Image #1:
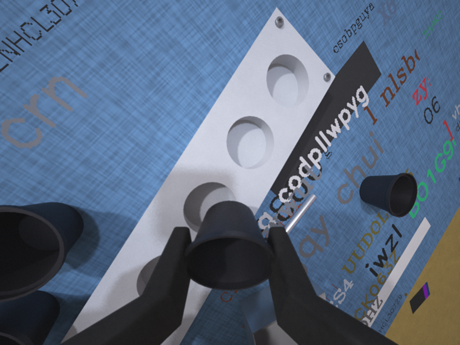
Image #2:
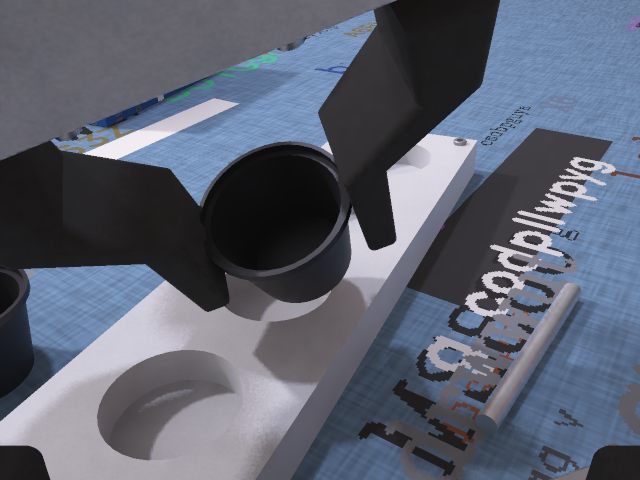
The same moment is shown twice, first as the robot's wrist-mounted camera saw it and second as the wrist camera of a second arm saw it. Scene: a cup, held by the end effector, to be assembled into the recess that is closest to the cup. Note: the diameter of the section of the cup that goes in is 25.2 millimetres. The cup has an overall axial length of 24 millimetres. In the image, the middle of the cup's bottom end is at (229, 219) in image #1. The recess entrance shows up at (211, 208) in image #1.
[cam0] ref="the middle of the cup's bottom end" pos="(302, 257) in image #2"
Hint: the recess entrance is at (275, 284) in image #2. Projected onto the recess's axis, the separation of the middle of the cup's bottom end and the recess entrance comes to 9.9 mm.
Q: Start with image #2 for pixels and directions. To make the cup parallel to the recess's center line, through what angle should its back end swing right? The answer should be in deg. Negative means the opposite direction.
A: 15
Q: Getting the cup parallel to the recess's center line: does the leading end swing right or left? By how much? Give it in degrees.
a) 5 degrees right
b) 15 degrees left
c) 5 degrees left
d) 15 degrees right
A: b
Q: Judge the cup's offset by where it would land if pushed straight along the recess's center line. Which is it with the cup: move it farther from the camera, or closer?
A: Move it farther from the camera, 3 mm.
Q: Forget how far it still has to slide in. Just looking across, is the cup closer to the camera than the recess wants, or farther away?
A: closer
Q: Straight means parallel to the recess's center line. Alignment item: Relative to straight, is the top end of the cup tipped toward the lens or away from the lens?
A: The top end is tipped 25° toward the lens.
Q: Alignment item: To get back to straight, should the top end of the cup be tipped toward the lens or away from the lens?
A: The top end should be tipped 25° away from the lens.
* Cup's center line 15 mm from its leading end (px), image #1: (229, 246)
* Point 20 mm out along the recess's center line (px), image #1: (220, 223)
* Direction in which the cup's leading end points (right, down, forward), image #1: [0.00, -0.49, 0.87]
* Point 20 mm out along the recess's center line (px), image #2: (268, 219)
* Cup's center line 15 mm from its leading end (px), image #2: (283, 225)
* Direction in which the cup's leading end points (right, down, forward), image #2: [0.26, 0.51, 0.82]
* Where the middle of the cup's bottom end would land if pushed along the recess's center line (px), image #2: (304, 289)
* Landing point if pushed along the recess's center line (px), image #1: (224, 213)
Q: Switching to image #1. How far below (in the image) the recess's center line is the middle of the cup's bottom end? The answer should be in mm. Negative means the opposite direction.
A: 3
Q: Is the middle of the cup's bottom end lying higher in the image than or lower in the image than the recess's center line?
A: Lower
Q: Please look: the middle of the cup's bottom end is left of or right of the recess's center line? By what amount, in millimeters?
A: 7 mm right
